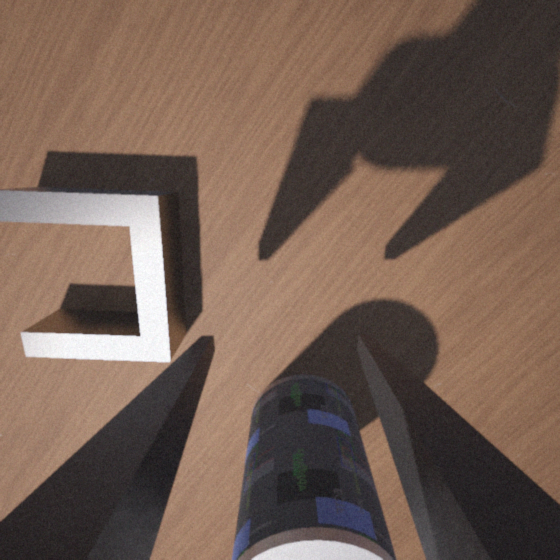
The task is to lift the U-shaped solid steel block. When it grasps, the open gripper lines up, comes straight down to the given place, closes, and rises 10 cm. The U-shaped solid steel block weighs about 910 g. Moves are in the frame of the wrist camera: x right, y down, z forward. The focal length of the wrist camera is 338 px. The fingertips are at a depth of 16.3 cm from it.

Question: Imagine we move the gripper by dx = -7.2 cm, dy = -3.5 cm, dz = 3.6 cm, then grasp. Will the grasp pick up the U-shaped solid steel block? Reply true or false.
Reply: true

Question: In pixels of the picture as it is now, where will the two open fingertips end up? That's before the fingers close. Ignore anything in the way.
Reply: (104, 271) and (220, 270)

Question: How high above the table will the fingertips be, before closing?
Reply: 1.2 cm
